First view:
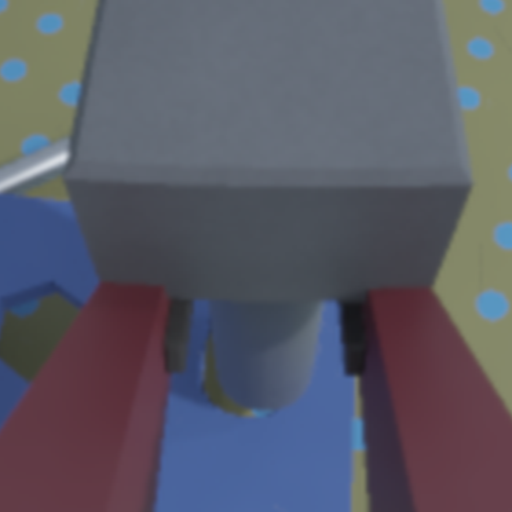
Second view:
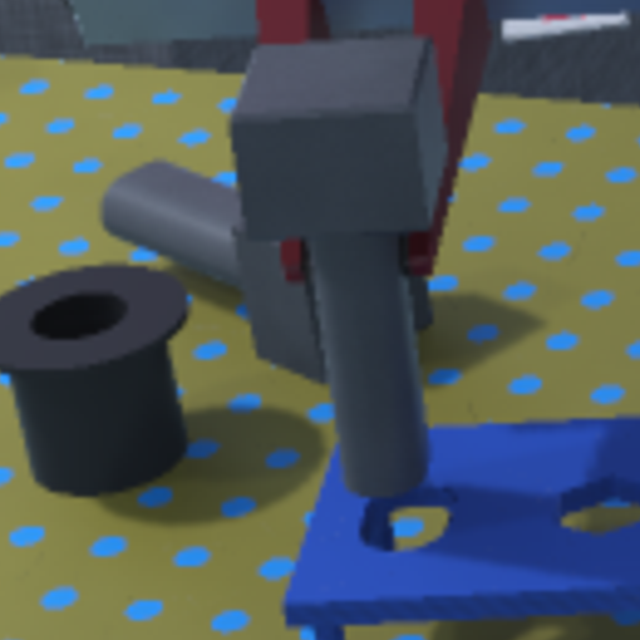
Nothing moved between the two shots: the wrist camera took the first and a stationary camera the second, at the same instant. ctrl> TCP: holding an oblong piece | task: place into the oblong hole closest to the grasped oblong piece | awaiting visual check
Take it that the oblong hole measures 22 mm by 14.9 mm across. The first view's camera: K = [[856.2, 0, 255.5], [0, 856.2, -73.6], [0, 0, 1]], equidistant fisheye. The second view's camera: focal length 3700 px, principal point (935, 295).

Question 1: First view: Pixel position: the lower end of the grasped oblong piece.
(265, 346)
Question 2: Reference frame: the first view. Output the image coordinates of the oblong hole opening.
(249, 355)
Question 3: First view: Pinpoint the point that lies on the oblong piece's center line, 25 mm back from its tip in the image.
(266, 279)
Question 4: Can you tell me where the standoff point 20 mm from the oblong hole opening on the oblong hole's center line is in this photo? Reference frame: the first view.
(252, 305)
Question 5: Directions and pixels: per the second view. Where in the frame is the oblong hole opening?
(406, 515)
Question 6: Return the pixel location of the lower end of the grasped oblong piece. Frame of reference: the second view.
(387, 466)
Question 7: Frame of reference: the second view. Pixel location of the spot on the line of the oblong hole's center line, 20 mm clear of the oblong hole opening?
(389, 417)
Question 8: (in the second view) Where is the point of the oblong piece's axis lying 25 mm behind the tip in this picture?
(369, 339)
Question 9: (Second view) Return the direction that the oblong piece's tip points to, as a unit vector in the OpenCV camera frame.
[0.06, 0.89, 0.45]
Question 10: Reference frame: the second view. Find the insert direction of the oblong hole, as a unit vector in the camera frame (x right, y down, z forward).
[0.08, 0.87, 0.48]
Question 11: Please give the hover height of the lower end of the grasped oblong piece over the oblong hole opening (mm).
9.0
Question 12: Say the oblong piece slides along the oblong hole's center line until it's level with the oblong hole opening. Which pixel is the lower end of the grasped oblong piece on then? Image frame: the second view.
(395, 510)
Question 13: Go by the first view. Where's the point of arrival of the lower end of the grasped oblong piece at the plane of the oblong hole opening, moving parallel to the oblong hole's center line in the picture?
(263, 366)
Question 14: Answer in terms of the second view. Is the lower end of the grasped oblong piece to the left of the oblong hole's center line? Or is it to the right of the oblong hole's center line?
left
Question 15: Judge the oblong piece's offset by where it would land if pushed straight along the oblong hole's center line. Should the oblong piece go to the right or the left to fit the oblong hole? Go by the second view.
It should go to the right.
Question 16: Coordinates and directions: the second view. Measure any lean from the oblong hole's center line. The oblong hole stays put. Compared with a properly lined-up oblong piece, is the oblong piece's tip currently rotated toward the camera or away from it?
The tip is rotated 2° toward the camera.
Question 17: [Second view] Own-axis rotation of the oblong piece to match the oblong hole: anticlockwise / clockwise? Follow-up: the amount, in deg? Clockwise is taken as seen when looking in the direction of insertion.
3° clockwise
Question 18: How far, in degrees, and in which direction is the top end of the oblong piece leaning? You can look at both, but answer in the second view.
2° to the right
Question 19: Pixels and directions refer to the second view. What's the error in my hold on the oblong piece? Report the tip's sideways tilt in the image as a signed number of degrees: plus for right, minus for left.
-2°
